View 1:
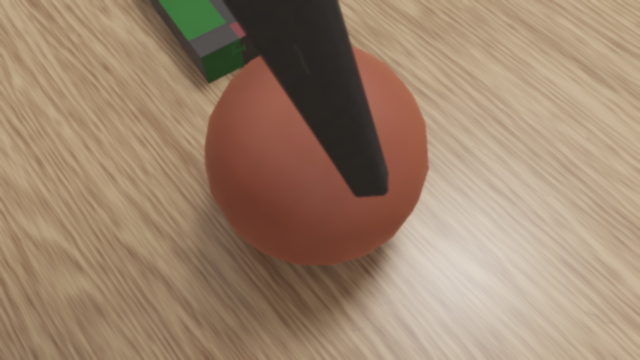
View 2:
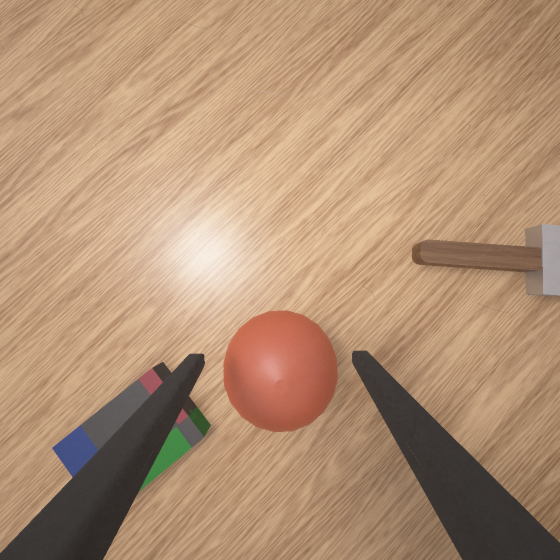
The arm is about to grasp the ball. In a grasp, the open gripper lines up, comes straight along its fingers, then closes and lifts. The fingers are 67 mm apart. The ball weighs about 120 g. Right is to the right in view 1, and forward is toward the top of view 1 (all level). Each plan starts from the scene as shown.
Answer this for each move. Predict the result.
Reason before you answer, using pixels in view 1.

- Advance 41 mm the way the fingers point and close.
Open fingertips: (401, 243) and (403, 60)
Their height above the table: 43 mm
Way in: clear.
The fingers overlap it by 26 mm from their tips.
They meet a corner or a slope.
That's too steep for friction to hold.
Answer: It slips out as the fingers close.

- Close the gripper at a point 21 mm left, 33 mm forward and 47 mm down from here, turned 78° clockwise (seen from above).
Open fingertips: (209, 84) and (397, 62)
Their height above the table: 36 mm
Way in: clear.
The fingers overlap it by 13 mm from their tips.
They meet a corner or a slope.
That's too steep for friction to hold.
Answer: It slips out as the fingers close.
